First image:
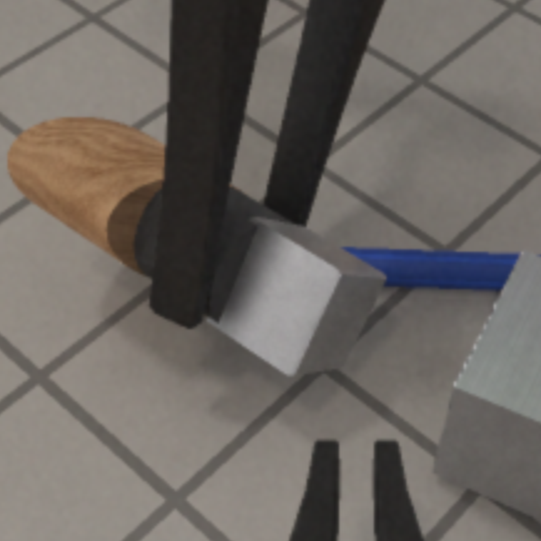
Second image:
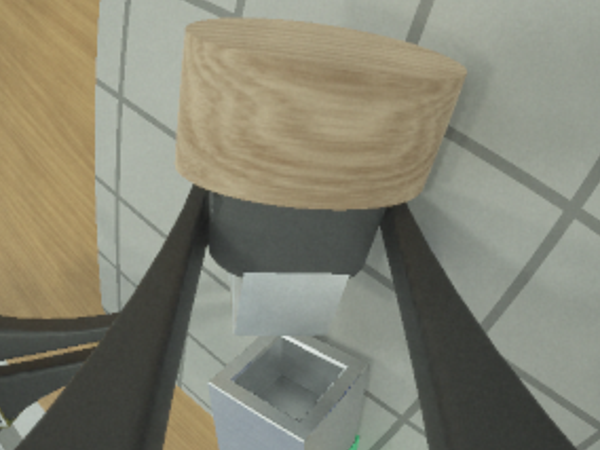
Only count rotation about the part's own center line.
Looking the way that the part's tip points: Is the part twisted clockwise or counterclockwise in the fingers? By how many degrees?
counterclockwise, 8.7°
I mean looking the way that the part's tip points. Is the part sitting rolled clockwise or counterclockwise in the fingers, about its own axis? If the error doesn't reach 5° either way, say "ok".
counterclockwise
